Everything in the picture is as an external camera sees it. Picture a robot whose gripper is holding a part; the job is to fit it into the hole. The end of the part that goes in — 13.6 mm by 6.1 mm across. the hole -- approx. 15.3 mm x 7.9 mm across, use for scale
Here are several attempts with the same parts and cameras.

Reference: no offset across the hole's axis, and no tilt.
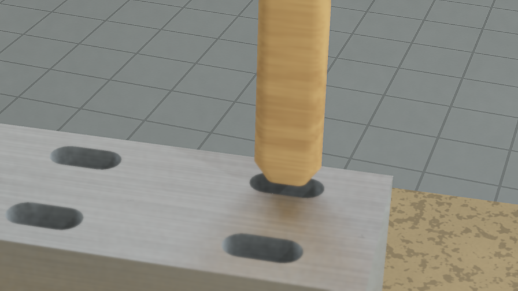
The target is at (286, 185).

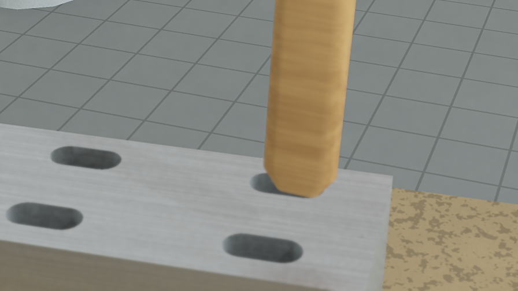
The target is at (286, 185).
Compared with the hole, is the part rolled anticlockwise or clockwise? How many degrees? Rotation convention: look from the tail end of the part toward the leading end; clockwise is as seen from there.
Clockwise, 6 deg
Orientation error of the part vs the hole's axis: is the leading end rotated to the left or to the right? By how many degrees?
Left, 2 deg
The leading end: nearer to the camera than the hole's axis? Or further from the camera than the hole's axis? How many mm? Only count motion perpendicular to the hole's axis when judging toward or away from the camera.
Nearer, 20.7 mm
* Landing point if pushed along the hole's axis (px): (295, 243)

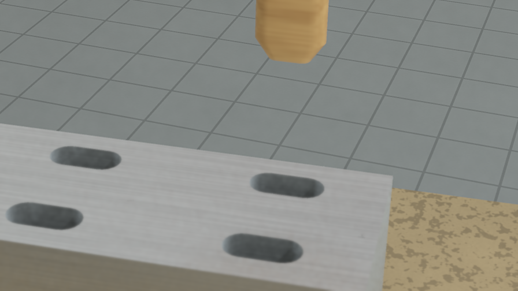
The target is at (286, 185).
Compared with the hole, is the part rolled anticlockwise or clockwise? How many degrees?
0 deg
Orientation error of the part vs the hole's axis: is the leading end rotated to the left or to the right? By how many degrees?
0 deg
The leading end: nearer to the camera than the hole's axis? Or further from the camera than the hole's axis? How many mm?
0.0 mm
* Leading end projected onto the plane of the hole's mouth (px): (284, 185)
